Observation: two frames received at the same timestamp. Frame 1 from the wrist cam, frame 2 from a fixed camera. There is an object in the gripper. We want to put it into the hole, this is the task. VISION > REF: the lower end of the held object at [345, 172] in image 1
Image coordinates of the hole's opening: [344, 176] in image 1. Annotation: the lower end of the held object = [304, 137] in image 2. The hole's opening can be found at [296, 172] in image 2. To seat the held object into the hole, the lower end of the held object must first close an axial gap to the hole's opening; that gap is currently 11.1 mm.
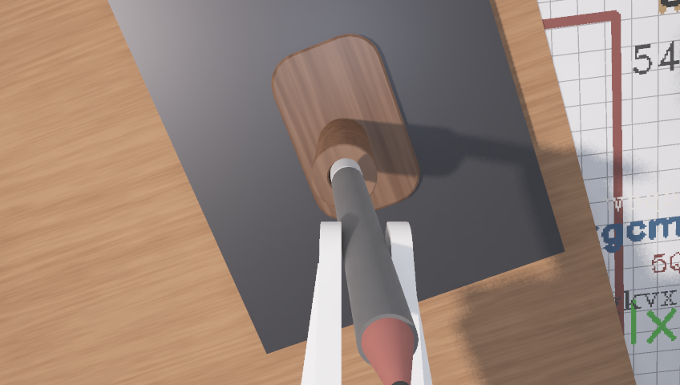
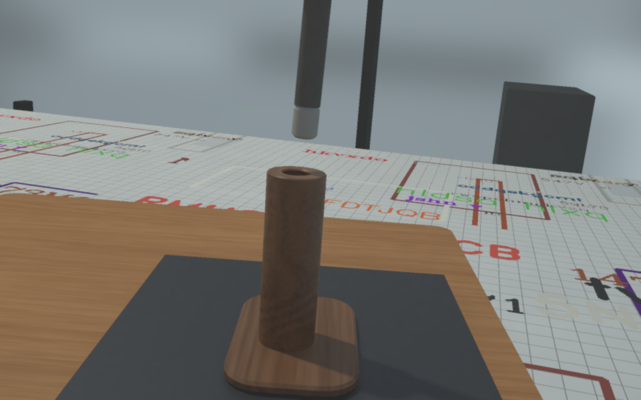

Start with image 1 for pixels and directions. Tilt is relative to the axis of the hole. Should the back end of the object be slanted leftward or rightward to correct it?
It should be slanted leftward.

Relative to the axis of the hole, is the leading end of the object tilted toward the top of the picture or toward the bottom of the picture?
up

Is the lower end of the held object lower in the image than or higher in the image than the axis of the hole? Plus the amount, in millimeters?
higher, 3.9 mm

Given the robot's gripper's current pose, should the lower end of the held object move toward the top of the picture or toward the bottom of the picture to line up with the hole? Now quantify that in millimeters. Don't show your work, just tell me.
down, 3.9 mm

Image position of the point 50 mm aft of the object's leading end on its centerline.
[361, 236]

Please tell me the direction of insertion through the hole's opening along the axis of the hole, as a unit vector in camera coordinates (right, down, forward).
[0.00, -0.25, 0.97]

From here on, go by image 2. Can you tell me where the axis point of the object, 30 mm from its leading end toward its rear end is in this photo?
[313, 43]

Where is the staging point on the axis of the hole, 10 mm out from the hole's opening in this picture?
[298, 142]

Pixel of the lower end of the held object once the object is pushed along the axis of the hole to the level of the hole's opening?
[301, 170]

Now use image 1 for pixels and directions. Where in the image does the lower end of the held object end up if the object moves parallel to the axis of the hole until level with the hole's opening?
[345, 164]
